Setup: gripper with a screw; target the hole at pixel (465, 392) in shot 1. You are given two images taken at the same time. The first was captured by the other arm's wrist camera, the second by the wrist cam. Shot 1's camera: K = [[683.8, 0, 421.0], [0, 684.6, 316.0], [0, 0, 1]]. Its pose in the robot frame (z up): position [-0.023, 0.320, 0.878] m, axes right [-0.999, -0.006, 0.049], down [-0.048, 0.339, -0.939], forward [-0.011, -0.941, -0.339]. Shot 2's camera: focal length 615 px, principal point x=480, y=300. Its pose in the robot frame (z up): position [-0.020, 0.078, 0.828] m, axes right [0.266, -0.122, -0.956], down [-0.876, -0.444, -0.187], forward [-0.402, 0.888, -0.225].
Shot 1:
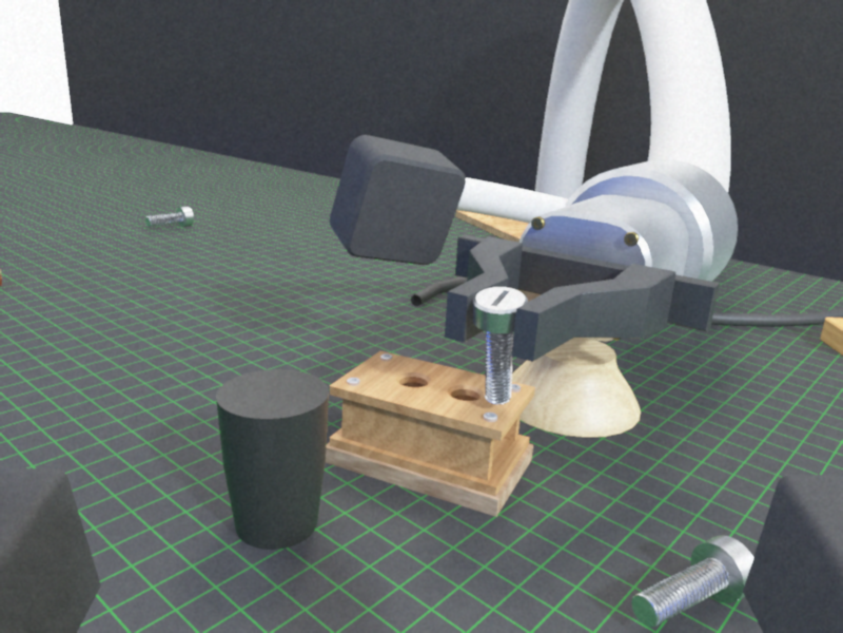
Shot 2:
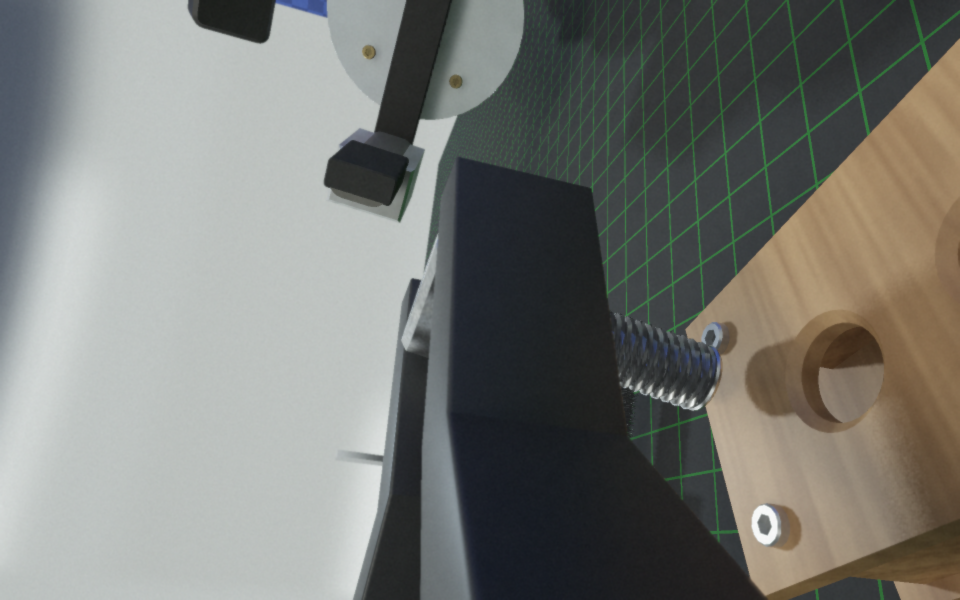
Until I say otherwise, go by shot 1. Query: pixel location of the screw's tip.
x=497, y=397

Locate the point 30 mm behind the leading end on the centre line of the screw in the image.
x=500, y=310

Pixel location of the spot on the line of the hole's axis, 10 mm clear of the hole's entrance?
x=467, y=364

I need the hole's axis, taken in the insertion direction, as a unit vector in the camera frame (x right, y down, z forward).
[-0.05, 0.94, 0.34]

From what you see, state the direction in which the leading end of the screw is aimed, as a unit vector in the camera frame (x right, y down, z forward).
[0.03, 0.88, 0.48]

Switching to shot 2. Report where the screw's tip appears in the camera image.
x=703, y=379

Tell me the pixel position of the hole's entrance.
x=830, y=370

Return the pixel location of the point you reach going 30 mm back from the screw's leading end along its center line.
x=456, y=293

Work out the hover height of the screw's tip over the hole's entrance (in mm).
4.1 mm

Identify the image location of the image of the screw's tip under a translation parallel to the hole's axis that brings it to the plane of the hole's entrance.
x=734, y=384

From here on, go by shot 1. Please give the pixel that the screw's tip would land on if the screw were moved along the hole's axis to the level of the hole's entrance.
x=496, y=409

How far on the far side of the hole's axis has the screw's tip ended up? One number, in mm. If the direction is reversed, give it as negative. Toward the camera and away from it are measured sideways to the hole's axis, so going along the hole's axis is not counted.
-9.5

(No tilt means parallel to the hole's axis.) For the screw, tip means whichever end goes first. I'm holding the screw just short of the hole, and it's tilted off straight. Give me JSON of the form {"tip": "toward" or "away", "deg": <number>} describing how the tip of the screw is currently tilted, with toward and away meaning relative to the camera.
{"tip": "away", "deg": 9.5}

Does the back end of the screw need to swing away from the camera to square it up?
Yes

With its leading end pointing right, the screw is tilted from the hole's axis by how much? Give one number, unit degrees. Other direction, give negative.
3.6

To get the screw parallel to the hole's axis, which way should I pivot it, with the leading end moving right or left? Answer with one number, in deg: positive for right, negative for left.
-3.6
